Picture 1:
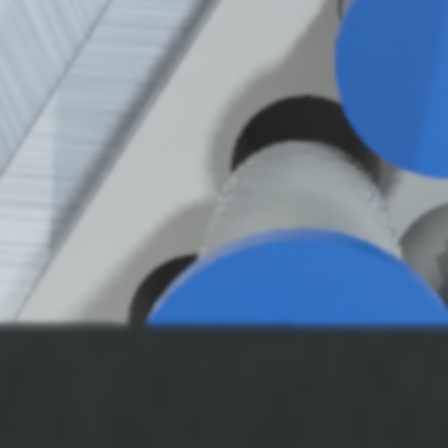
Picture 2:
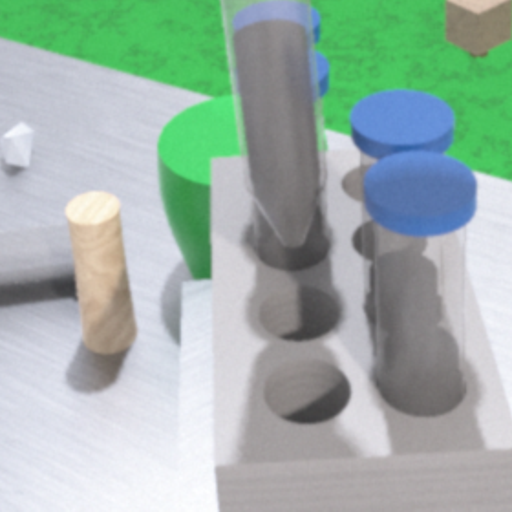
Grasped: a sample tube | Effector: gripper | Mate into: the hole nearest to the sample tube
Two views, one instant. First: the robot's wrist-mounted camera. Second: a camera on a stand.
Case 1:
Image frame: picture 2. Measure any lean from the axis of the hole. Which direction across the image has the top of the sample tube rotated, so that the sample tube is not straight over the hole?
Left
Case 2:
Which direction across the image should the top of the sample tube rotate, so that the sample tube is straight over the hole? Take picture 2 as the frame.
Right
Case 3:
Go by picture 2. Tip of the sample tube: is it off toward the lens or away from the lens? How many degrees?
Toward the lens, 4°
